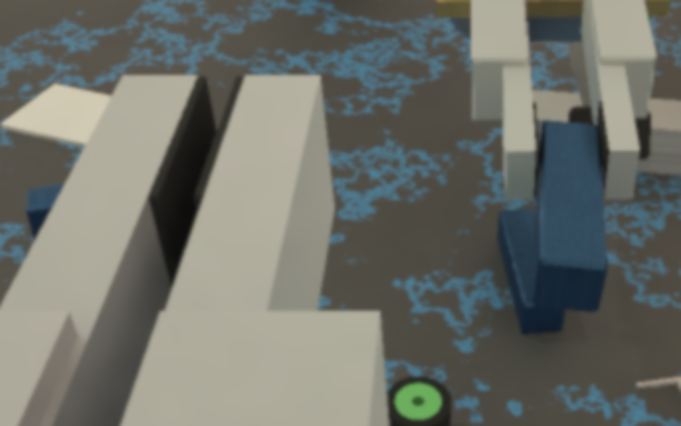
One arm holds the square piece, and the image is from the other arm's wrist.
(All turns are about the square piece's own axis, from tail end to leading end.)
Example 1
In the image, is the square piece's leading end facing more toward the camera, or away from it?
Toward
